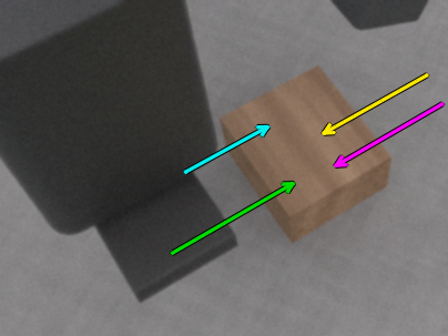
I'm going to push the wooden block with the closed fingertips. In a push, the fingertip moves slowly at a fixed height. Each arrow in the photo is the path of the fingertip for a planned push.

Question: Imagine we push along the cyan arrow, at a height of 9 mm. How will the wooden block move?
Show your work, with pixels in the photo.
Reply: The push goes from (185, 171) to (267, 126).
In the photo, it goes mostly right.
The center of mass is at (305, 153).
The push's line passes above the center of mass.
Pushing right, above the center of mass, turns it clockwise.
Answer: It slides, and turns clockwise by about 15° (seen from above).
